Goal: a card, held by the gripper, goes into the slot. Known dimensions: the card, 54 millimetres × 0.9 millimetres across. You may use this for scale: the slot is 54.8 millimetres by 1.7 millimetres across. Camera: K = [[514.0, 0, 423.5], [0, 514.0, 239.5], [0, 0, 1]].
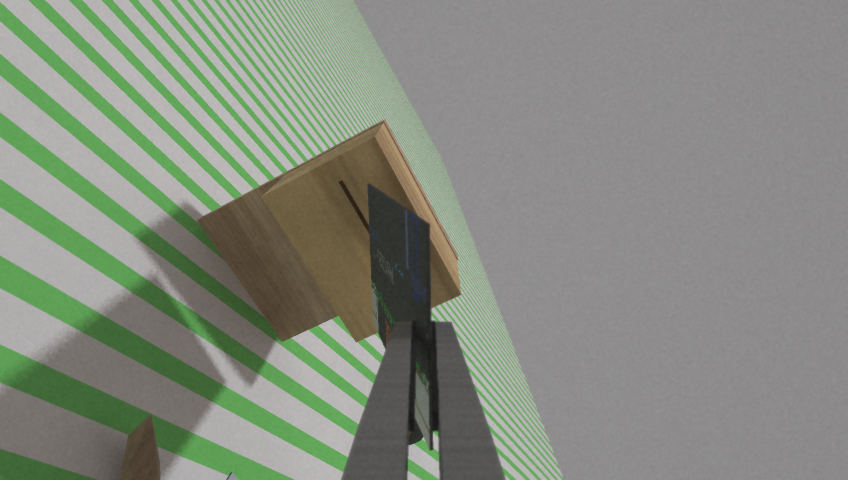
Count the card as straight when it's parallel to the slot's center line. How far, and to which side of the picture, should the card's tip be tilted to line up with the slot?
12° to the right
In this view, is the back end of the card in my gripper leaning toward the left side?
No
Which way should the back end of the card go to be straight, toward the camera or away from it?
Away from the camera, by 12°.
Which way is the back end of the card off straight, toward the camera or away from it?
Toward the camera, by 12°.
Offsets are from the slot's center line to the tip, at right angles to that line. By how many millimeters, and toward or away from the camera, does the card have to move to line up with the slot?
2.7 mm toward the camera.
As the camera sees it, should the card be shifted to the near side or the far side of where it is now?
the near side
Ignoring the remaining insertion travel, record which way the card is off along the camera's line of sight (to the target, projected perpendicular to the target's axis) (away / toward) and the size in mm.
Away, 2.7 mm
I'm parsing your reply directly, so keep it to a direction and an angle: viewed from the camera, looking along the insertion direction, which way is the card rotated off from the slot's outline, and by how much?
clockwise 27°
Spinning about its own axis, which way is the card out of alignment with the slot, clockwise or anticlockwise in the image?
It's out clockwise.
